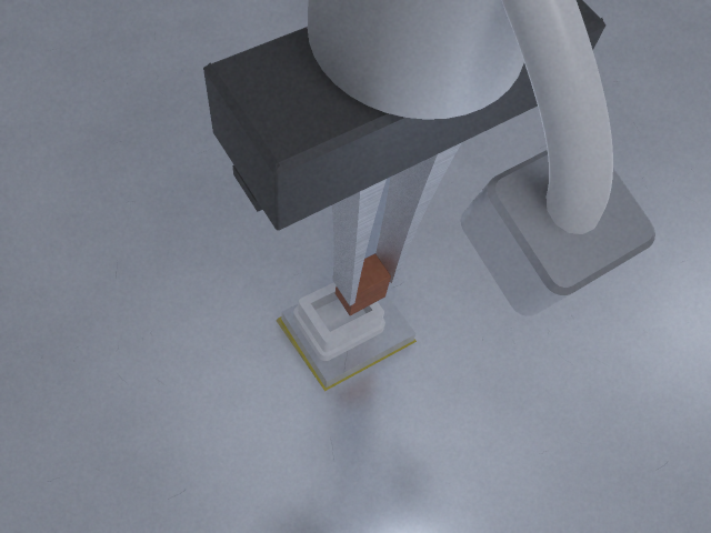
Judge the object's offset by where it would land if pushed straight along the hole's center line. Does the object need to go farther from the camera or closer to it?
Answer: Closer to the camera, by 3.4 mm.
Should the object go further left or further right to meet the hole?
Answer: left
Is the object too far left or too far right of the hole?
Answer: right
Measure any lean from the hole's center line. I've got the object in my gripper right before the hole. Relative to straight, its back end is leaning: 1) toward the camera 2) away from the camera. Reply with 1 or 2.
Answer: 1
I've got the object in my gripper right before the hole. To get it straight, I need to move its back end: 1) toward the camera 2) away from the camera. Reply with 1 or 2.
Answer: 2
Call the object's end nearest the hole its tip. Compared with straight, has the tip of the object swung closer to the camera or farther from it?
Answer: farther
